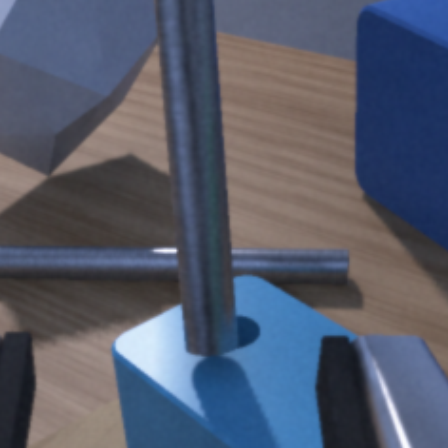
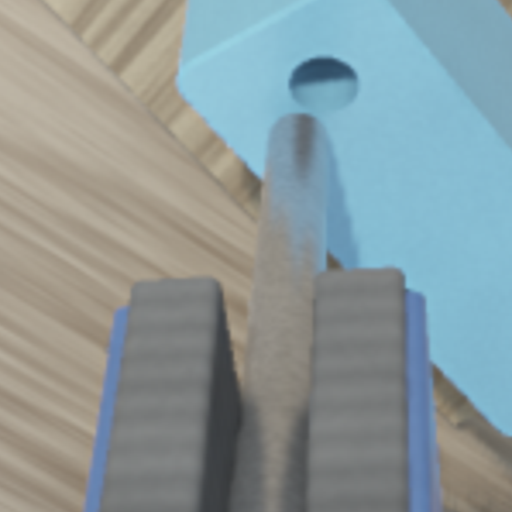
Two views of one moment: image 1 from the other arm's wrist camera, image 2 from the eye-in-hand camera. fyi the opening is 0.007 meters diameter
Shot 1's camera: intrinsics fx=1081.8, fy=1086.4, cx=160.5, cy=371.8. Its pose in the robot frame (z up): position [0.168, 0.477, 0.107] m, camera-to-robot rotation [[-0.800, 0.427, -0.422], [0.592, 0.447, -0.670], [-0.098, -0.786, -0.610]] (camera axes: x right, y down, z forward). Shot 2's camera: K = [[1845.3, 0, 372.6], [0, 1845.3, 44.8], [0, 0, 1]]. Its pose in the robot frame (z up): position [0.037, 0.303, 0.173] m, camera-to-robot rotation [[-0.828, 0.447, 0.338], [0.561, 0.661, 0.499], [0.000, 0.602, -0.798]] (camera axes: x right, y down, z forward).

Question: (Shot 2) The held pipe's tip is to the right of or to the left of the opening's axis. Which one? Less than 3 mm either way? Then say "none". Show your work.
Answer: Tip at (298, 141), opening at (324, 84)
Gap along the axis ≈ 2.1 mm
Pushed straight in, it lands at (298, 127)
Its miss has a component of 23.6 px to the left
Scale that way ≈ 10.08 px/mm
Offset = 23.6 / 10.08 = 2.3 mm
So: none
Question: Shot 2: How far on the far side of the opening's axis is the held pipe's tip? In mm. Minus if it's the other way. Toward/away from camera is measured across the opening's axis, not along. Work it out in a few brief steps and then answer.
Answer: Shot 2: tip at (298, 141), opening at (324, 84)
Shot 1: tip at (211, 346), opening at (231, 331)
Let g be the gap along the axis, d the offset away from shot 2's camera, and s the offset to the right in shot 2
s ≈ -2.3 mm
In shot 2 it looks 5.7 mm out along the axis: 0.62 g + 0.78 d + 0.01 s = 5.7
In shot 1 it looks -1.5 mm out along the axis: 0.81 g - 0.59 d = -1.5
Solving: g = 2.2 mm, d = 5.6 mm
So: 5.6
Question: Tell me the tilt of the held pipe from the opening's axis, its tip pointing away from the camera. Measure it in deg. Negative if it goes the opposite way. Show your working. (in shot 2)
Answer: If it were straight, the held pipe would be seen about 40° from end-on
It's seen about 23° from end-on
Its back end leans 40 - 23 = 17° nearer to the camera, so its tip points further from the camera
So: 17
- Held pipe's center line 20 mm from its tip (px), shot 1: (197, 172)
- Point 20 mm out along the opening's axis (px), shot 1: (220, 182)
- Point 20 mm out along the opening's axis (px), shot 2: (319, 222)
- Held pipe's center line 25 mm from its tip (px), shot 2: (290, 252)
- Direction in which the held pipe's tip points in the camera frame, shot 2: [-0.01, -0.34, 0.94]
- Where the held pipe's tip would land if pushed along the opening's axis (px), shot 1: (213, 361)
